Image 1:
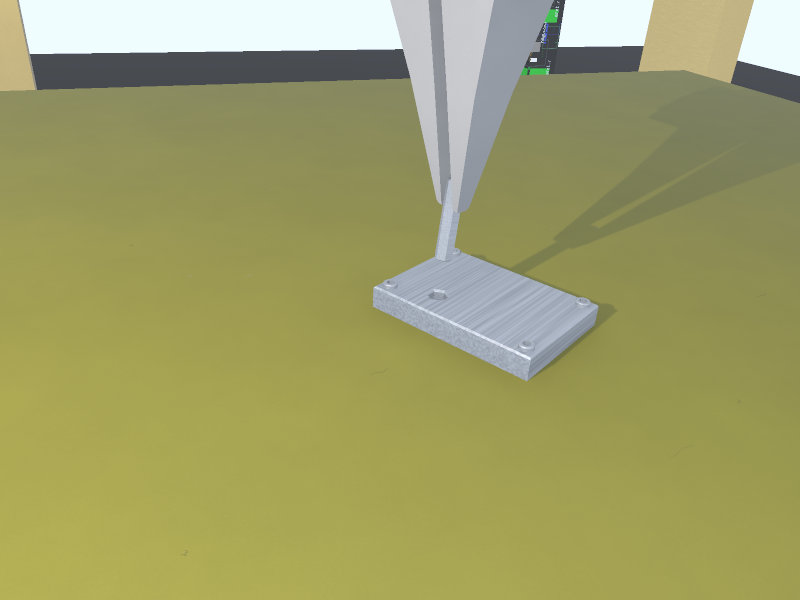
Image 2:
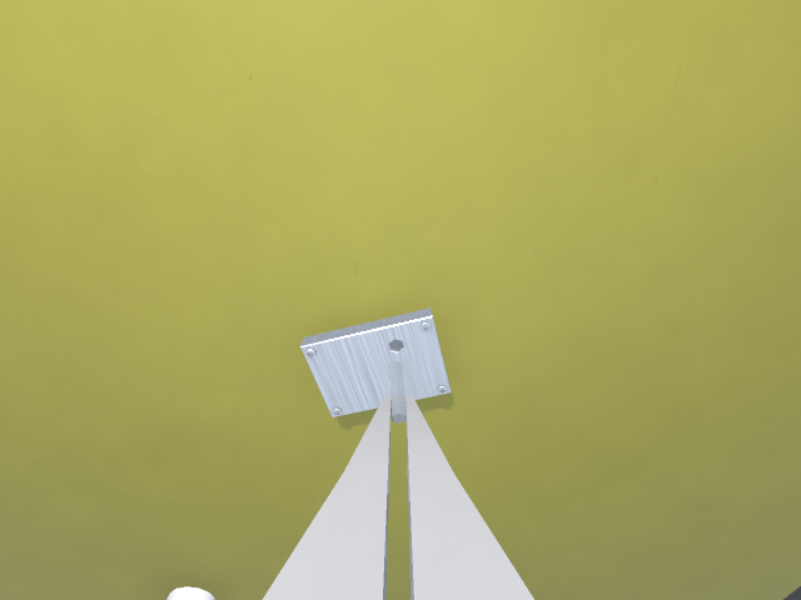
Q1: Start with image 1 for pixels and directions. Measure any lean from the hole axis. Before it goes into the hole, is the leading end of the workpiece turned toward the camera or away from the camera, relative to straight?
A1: toward
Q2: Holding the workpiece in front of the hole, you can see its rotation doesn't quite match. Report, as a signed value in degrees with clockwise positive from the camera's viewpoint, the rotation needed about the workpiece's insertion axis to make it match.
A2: -14.5 degrees
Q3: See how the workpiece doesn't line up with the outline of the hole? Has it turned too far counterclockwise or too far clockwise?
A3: clockwise
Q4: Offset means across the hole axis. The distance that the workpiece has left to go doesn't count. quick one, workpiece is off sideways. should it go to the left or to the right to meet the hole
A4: to the left
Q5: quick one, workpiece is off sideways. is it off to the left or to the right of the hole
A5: to the right
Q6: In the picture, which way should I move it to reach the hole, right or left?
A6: left
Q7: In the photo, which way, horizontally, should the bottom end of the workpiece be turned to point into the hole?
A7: Right
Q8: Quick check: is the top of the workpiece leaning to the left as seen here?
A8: No.
